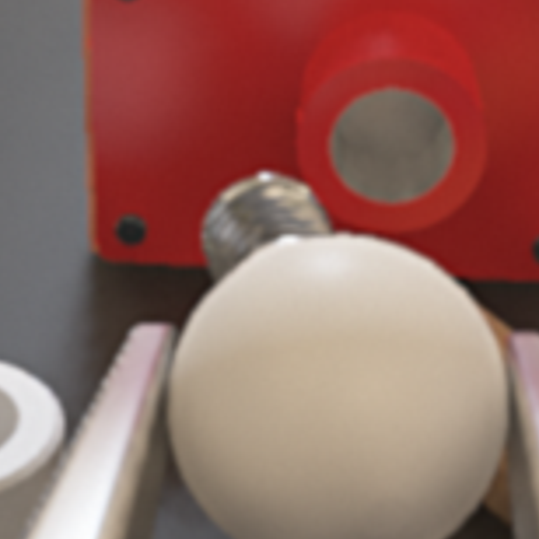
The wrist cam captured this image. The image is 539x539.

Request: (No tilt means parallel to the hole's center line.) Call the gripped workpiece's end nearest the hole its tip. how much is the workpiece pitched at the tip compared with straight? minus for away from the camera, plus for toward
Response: +4°
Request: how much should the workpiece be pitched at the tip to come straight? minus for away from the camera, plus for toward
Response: -4°
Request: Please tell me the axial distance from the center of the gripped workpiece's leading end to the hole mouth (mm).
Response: 25.9 mm
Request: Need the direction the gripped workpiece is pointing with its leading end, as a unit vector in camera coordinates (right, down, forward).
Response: [-0.29, -0.50, 0.82]
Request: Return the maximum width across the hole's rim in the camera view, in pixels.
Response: 123 px
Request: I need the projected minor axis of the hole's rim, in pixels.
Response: 112 px
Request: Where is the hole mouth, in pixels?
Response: [392, 147]
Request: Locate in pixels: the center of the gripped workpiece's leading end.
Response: [262, 228]
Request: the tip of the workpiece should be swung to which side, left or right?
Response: right
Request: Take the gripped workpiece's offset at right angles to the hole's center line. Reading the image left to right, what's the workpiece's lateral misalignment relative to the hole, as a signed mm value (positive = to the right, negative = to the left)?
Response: -14.8 mm
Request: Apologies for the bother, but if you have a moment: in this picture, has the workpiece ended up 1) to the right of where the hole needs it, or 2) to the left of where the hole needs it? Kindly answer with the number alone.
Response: 2
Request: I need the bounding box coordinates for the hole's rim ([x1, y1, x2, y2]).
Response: [330, 89, 453, 202]
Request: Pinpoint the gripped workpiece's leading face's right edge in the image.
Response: [321, 222]
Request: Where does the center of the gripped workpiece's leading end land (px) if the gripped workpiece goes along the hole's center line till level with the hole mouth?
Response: [275, 136]
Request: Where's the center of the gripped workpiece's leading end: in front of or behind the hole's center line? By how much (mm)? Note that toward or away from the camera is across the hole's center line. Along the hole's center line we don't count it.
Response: In front, 0.6 mm
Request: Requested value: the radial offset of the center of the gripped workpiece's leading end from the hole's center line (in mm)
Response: 14.8 mm
